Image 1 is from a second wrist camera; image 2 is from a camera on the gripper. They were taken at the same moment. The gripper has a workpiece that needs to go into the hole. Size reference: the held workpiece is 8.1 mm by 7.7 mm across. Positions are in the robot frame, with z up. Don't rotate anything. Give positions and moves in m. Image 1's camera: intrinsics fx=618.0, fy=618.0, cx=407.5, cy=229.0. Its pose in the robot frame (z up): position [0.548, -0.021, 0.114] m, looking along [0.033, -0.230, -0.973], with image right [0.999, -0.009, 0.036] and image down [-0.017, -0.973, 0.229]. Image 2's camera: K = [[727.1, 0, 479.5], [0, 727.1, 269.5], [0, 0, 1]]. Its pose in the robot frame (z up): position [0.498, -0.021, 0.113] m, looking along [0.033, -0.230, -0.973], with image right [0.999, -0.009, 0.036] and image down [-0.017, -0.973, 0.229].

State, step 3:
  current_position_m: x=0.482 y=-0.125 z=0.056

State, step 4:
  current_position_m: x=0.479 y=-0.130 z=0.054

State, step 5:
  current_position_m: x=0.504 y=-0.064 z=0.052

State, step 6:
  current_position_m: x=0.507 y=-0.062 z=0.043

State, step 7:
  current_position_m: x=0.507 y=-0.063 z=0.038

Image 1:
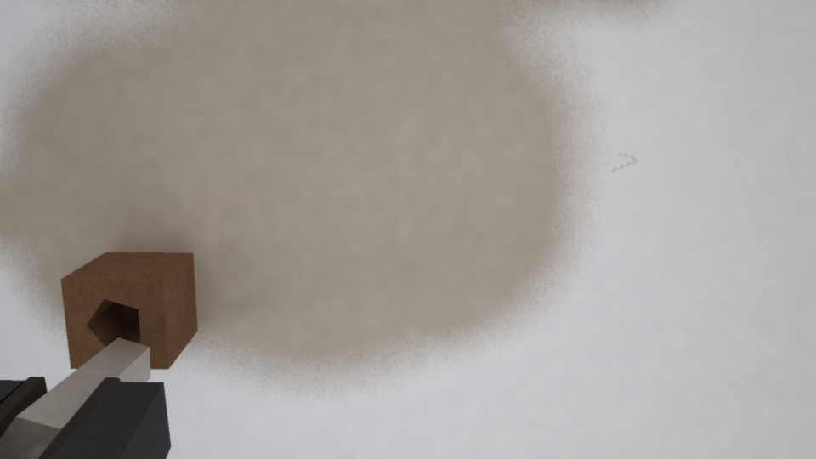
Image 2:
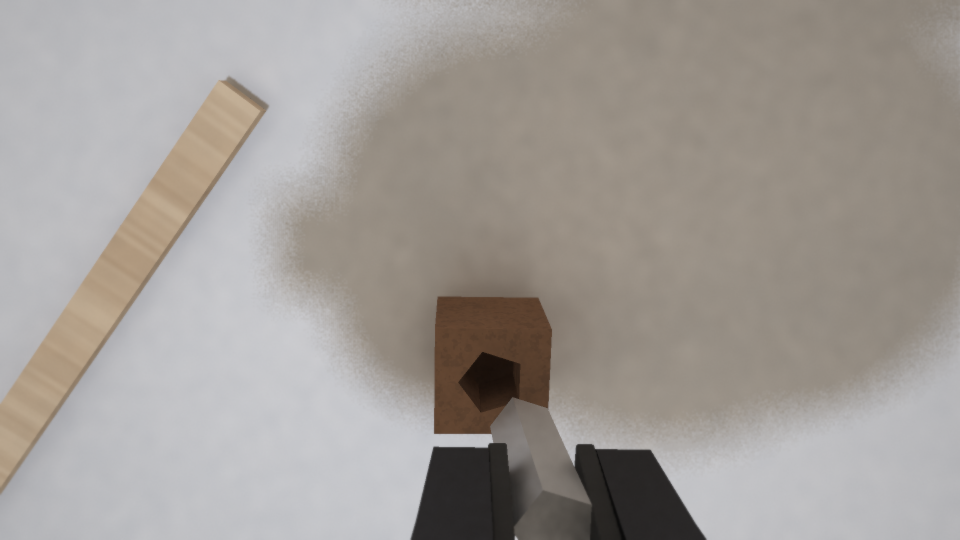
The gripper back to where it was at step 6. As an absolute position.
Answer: x=0.507 y=-0.062 z=0.043
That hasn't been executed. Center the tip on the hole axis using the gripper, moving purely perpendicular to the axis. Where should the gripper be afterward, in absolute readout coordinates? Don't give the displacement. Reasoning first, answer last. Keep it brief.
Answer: Now at x=0.507 y=-0.063 z=0.038
Move by x=-0.004 y=0.004 z=0.000
x: 0.507 - 0.004 = 0.503
y: -0.063 + 0.004 = -0.059
z: 0.038 + 0.000 = 0.038
Answer: x=0.503 y=-0.059 z=0.038
